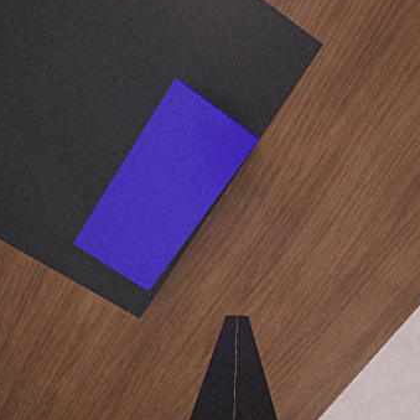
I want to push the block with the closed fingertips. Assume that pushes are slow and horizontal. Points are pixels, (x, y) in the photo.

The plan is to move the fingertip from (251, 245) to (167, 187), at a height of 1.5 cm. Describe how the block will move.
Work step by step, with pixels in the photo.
In the photo, it goes mostly left.
The center of mass is at (167, 188).
The push's line passes through the center of mass.
Pushing left, through the center of mass, slides it with almost no turn.
Answer: It slides along with almost no turn.
